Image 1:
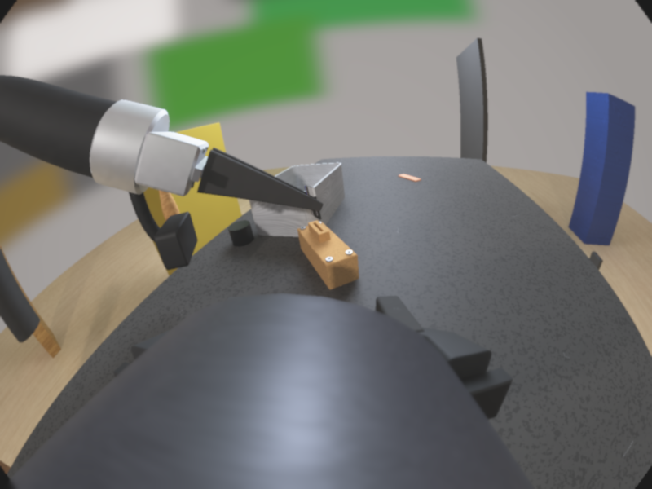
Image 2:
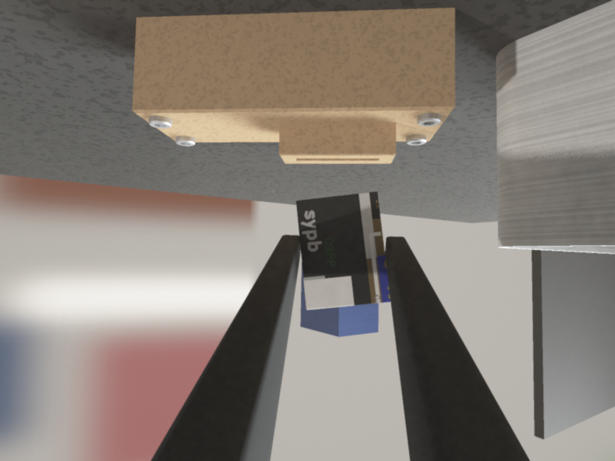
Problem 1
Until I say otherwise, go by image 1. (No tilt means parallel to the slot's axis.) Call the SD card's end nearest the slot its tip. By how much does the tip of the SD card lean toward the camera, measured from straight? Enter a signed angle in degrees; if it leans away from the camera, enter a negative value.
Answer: 6°
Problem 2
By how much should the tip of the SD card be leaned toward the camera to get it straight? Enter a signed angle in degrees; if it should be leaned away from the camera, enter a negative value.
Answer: -6°
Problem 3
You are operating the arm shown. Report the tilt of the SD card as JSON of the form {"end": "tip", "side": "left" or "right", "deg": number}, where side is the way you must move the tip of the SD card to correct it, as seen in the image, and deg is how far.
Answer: {"end": "tip", "side": "left", "deg": 5}
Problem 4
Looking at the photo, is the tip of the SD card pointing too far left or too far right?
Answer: It's pointing too far right.
